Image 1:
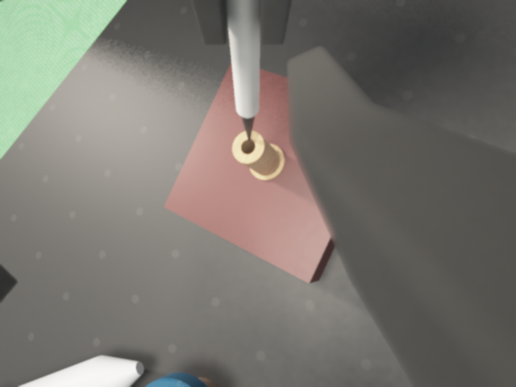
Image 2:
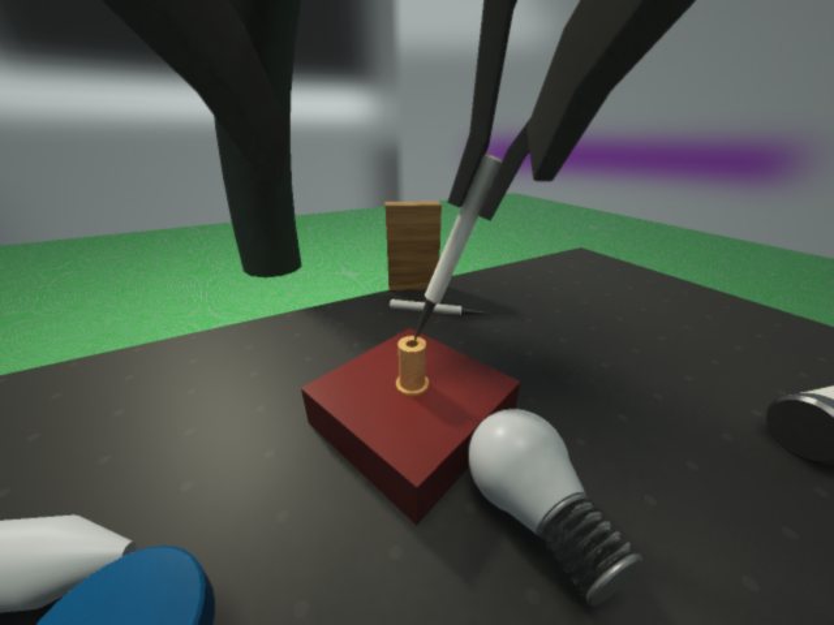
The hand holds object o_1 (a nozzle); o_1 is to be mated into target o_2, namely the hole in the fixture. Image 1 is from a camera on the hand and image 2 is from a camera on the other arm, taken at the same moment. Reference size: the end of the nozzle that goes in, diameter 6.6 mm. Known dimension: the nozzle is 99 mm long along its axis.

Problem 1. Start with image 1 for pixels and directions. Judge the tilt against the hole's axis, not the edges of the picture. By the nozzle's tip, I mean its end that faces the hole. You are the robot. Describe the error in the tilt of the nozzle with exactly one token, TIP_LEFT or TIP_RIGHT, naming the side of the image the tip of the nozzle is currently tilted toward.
TIP_LEFT

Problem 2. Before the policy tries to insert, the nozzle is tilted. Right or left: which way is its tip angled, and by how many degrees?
Left, 19 degrees

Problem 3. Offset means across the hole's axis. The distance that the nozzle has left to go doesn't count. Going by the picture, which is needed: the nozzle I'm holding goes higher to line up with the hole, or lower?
lower

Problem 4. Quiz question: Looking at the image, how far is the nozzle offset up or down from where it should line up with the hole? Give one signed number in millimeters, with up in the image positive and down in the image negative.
+3 mm

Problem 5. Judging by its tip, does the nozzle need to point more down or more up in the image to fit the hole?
up

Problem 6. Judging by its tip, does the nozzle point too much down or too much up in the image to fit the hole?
down
